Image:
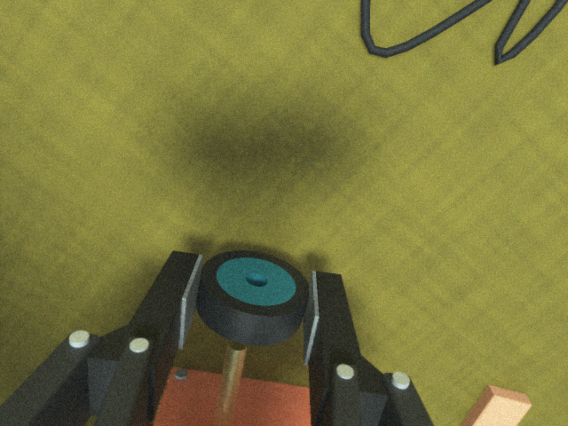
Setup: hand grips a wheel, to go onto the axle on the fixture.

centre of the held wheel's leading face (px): [249, 309]
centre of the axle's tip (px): [237, 343]
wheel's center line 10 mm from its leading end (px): [254, 287]
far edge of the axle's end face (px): [239, 337]
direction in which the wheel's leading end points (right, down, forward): [-0.23, 0.89, 0.40]
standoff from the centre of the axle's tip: 19 mm
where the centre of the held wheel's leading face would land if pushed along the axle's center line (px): [242, 347]
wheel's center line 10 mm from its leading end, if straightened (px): [253, 287]
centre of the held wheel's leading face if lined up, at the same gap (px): [244, 305]
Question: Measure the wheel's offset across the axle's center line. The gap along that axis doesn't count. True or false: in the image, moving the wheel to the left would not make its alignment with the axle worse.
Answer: True
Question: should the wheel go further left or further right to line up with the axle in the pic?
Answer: further left
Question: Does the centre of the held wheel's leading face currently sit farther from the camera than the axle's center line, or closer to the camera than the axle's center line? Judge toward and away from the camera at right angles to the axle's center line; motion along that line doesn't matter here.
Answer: closer
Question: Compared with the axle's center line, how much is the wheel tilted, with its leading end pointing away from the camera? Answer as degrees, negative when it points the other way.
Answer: 0
